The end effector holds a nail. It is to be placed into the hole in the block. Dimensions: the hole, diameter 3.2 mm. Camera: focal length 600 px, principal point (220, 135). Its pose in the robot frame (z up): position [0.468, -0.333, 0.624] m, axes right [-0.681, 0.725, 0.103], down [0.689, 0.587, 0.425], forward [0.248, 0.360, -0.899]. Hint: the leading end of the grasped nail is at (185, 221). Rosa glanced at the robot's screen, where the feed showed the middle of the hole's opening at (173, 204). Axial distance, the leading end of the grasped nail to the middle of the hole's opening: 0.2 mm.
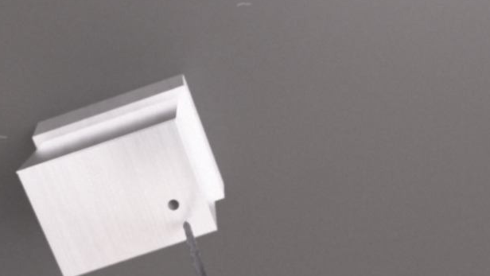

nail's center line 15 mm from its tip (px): (192, 245)
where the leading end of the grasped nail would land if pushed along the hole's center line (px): (185, 220)
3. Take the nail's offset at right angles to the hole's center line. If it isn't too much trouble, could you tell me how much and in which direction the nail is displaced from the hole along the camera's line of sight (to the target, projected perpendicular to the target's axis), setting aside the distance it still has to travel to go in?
4.3 mm away from the camera
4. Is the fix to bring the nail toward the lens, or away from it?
Toward the lens, 4.3 mm.
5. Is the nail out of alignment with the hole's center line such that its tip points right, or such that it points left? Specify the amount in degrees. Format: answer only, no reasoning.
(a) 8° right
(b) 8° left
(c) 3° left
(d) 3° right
b
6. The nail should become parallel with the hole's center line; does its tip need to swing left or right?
right
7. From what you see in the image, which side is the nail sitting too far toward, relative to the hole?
The right
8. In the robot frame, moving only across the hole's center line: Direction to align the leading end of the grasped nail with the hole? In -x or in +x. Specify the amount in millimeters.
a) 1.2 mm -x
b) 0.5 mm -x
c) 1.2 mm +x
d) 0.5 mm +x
a
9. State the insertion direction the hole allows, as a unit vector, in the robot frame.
[0.09, 0.17, -0.98]
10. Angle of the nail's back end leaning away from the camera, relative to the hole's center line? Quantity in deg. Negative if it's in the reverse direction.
0
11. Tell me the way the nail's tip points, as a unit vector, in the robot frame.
[0.17, 0.06, -0.98]
